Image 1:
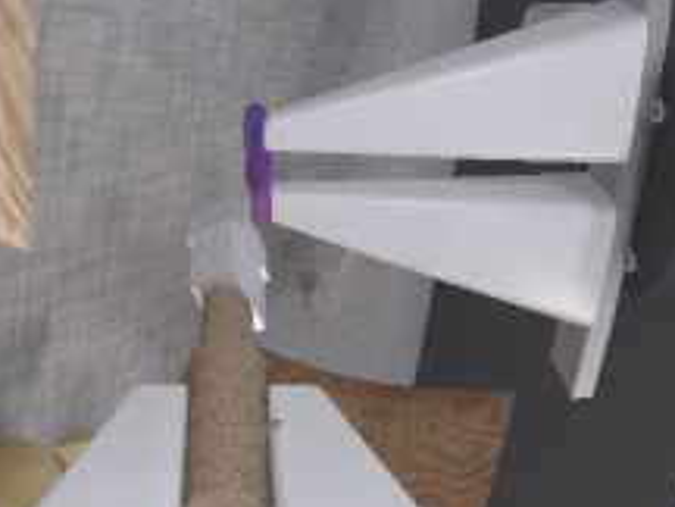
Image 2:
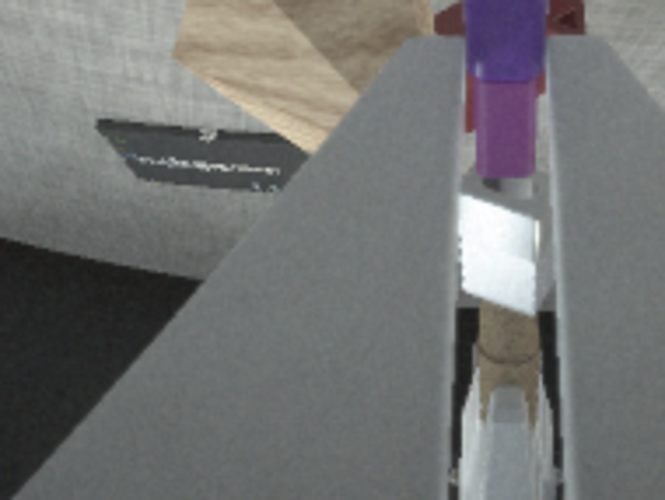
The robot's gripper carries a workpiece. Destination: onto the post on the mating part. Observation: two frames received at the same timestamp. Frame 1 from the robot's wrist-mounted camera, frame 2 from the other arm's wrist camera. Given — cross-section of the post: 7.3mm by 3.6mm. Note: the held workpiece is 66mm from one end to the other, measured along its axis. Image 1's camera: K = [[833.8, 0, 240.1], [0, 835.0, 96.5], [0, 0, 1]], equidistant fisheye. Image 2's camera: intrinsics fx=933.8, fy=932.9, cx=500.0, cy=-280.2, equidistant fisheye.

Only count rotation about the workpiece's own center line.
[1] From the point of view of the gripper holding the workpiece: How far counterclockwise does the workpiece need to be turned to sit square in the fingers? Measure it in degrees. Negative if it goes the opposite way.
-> -27
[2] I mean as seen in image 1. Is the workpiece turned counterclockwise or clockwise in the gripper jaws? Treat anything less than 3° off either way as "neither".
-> counterclockwise
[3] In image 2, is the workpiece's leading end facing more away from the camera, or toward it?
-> toward
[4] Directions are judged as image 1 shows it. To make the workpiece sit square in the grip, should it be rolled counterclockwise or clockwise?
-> clockwise
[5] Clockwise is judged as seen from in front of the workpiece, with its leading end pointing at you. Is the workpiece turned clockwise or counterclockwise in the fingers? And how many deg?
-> 27° clockwise
